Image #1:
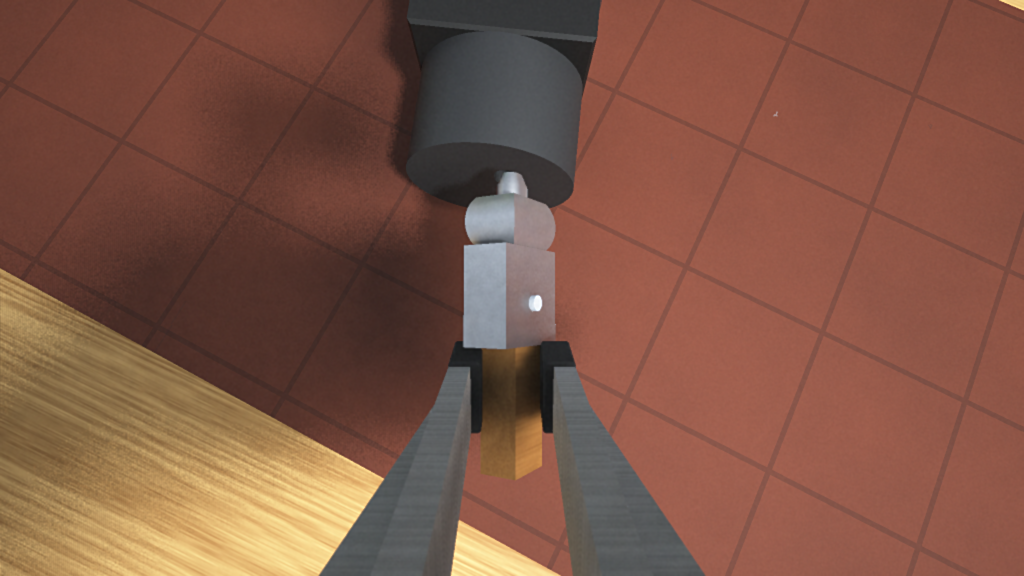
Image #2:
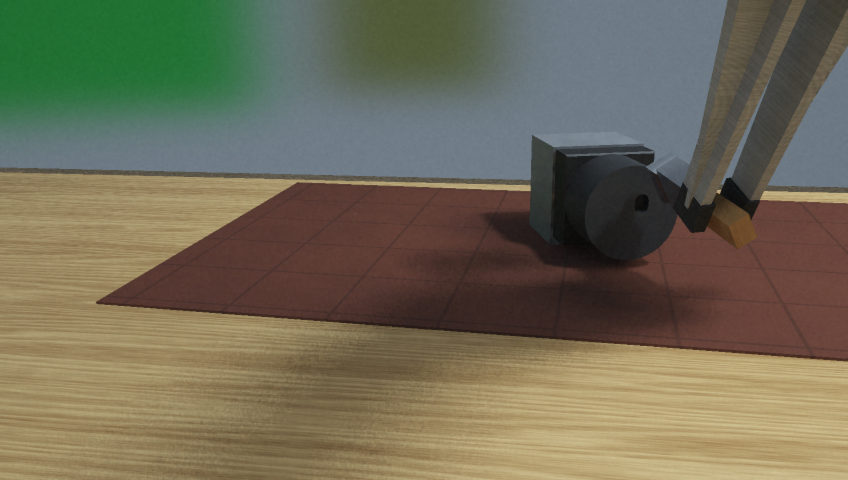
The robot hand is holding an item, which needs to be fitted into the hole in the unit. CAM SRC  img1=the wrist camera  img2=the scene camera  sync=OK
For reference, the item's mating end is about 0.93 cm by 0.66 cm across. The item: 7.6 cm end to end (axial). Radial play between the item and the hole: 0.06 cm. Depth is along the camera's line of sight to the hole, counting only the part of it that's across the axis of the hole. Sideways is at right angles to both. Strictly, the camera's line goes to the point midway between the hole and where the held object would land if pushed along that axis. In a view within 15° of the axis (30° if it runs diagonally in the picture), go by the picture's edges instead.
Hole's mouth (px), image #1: (506, 177)
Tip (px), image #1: (512, 174)
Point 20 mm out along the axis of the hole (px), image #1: (499, 240)
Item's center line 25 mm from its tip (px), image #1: (512, 269)
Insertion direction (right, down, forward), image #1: [0.11, -0.97, 0.21]
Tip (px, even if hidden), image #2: (654, 168)
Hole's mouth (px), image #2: (641, 203)
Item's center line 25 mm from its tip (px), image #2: (680, 187)
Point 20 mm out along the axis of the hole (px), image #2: (657, 213)
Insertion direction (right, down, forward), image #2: [-0.15, -0.27, 0.95]
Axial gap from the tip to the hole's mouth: 0.0080 m
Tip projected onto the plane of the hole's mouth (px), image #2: (648, 165)
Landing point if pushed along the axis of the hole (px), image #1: (515, 146)
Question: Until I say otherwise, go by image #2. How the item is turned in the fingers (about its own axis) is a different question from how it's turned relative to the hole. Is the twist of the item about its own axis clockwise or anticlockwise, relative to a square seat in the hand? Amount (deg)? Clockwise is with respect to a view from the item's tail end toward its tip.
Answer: 31° anticlockwise
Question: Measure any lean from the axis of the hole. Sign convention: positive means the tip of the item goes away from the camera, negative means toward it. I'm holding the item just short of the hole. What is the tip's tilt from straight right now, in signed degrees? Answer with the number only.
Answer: -10
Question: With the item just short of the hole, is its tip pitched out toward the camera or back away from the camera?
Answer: Out toward the camera
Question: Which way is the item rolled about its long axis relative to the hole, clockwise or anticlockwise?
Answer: Anticlockwise
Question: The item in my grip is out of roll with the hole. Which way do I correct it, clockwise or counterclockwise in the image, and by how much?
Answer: Clockwise, by 31°.
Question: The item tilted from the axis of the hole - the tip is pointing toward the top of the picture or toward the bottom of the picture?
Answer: Up
